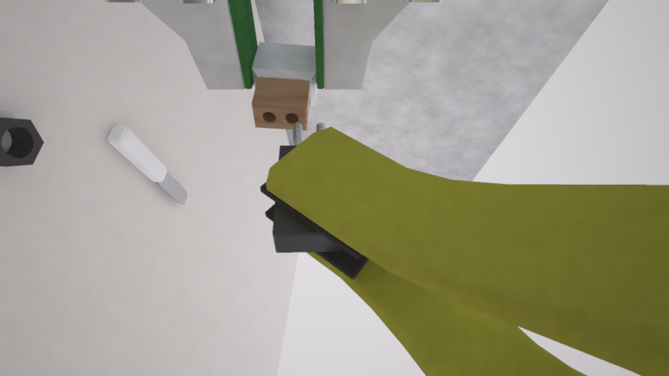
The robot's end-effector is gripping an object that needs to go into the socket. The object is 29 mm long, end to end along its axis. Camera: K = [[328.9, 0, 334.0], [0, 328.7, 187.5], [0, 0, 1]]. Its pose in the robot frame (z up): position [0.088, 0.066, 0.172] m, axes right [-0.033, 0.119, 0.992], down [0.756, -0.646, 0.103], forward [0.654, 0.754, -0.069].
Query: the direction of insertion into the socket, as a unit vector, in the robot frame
[-0.21, 0.97, -0.11]
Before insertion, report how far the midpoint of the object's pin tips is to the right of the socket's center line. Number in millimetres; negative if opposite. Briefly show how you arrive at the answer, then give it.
Tip at (309, 126), socket at (280, 118)
Gap along the axis ≈ 2.6 mm
Pushed straight in, it lands at (309, 118)
Its miss has a component of 29.3 px to the right
Scale that way ≈ 4.5 px/mm
Offset = 29.3 / 4.5 = 6.5 mm
=> 6.5
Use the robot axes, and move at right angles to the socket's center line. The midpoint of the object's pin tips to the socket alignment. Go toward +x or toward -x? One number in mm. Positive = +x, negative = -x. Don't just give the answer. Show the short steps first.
Move to the right ≈ -6.5 mm, along [0.16, 0.14, 0.98]
Move further from the camera ≈ 1.5 mm, along [0.97, 0.18, -0.18]
x: -6.5 × 0.16 + 1.5 × 0.97 = 0.4 mm
=> 0.4
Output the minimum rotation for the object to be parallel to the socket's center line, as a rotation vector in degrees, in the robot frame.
[3, 1, 2]
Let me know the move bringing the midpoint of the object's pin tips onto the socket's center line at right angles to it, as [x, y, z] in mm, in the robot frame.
[0.4, -0.7, -6.6]
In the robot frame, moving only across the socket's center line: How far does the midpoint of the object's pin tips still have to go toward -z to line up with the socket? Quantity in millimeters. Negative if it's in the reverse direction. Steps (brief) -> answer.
Move to the right ≈ -6.5 mm, along [0.16, 0.14, 0.98]
Move further from the camera ≈ 1.5 mm, along [0.97, 0.18, -0.18]
z: -6.5 × 0.98 + 1.5 × -0.18 = -6.6 mm
=> 6.6
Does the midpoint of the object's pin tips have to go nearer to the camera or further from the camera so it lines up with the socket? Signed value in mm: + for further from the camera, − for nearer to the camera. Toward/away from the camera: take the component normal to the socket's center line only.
1.5
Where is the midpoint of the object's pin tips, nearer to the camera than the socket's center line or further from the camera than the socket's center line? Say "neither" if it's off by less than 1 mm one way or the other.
nearer
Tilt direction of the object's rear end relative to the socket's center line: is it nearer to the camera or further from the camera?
nearer
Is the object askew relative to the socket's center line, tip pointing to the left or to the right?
left
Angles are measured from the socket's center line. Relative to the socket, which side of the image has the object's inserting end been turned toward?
Left
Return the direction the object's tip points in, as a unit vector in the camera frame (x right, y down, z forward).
[-0.05, -0.77, 0.63]
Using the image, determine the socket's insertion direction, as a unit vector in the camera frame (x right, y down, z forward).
[0.01, -0.80, 0.61]
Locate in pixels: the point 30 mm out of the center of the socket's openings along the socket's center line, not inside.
(260, 236)
